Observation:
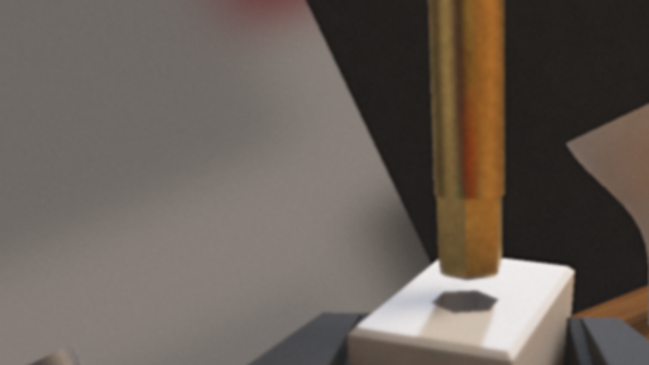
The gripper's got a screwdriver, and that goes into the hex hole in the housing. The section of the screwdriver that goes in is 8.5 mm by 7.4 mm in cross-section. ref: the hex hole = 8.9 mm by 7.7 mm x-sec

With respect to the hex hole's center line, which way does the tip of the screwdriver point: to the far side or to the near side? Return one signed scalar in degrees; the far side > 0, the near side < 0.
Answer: -4
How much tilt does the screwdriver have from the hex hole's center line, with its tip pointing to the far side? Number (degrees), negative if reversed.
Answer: -4
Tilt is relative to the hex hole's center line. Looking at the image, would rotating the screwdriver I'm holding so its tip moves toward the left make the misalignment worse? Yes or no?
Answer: No
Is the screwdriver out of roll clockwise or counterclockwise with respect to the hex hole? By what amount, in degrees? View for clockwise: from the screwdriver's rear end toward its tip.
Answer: Counterclockwise, 12 degrees
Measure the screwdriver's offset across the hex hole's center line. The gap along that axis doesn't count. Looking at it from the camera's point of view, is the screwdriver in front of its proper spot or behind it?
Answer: behind
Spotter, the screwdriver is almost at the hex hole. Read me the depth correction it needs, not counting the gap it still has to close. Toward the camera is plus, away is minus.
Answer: +1.7 mm
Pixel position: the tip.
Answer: [470, 273]
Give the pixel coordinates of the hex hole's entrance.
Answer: [465, 301]
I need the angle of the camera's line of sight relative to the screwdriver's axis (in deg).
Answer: 75 degrees
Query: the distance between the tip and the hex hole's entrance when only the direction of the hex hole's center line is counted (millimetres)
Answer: 3.1 mm
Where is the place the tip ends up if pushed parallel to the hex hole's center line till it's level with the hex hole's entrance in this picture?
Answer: [470, 296]
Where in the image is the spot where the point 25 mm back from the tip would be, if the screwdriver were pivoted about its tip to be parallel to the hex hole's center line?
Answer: [474, 62]
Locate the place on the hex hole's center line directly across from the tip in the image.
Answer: [466, 277]
